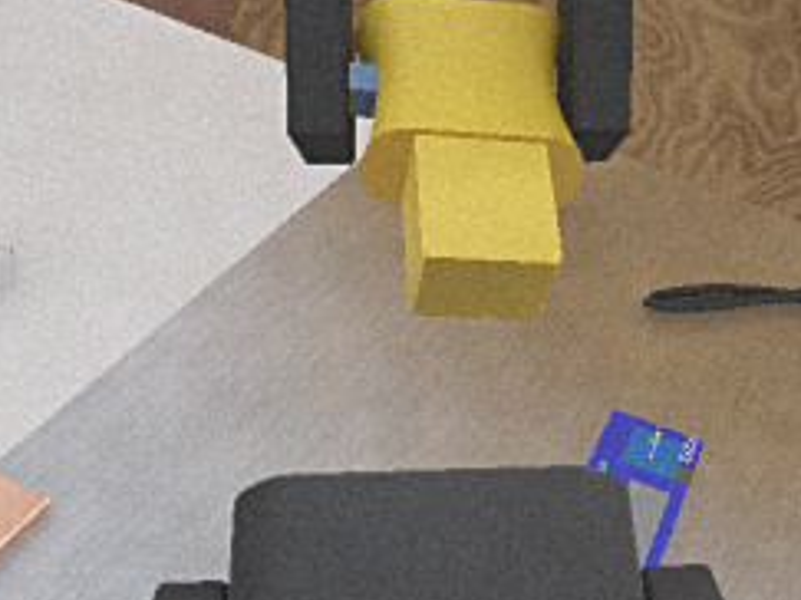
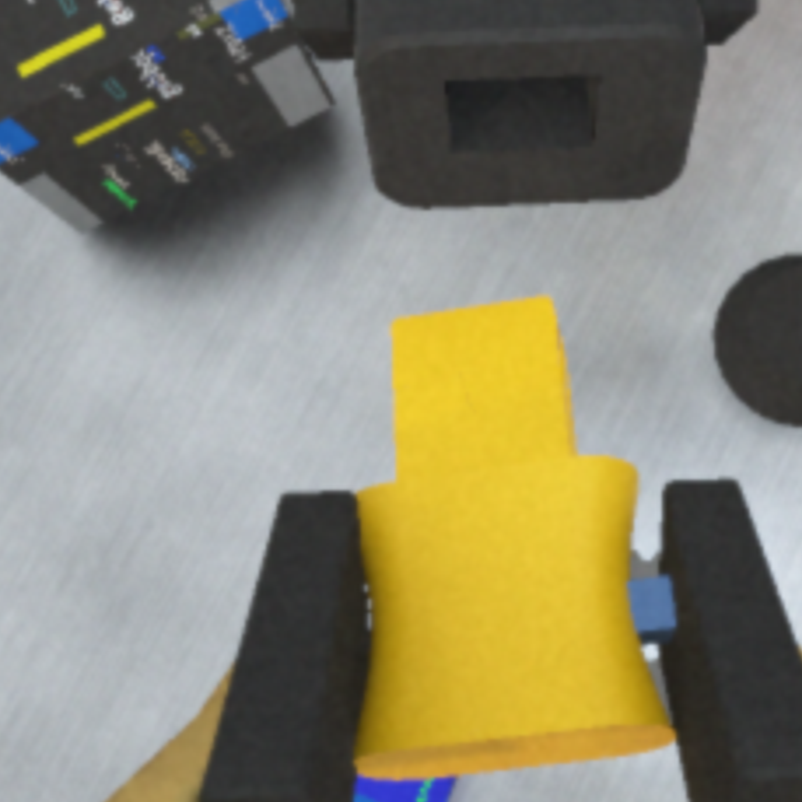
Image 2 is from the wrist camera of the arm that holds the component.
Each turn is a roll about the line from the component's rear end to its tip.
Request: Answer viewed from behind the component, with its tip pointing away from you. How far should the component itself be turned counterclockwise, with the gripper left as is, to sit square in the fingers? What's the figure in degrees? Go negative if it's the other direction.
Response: -9
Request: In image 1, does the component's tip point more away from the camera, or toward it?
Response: Toward
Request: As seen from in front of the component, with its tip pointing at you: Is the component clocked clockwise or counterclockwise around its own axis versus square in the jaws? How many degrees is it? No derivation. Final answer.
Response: 9° clockwise
